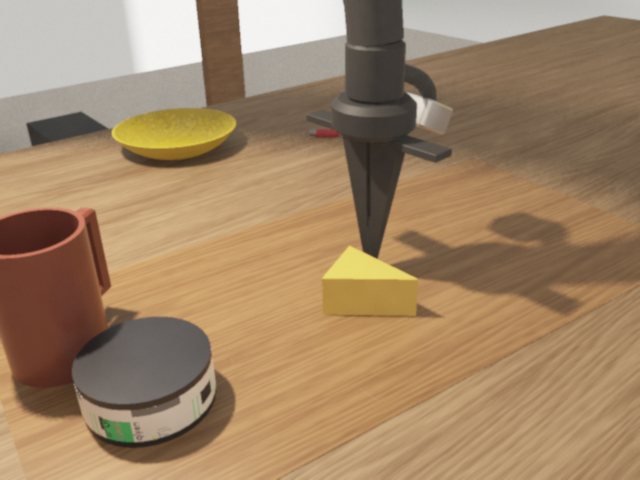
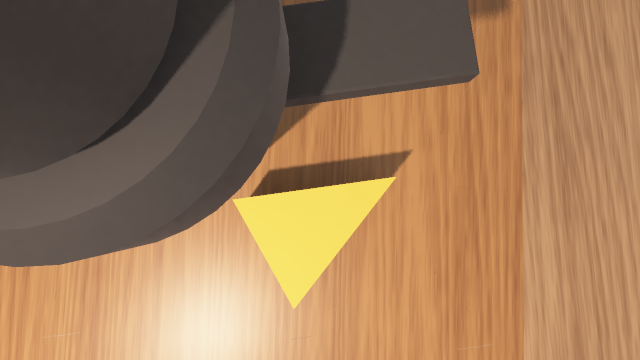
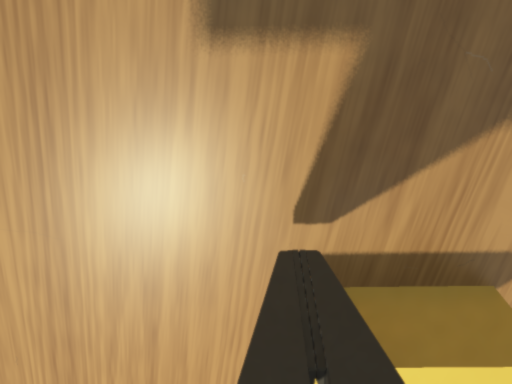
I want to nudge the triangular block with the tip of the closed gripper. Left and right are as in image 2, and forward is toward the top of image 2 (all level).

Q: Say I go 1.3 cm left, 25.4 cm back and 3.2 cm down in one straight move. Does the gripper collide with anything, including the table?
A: Yes
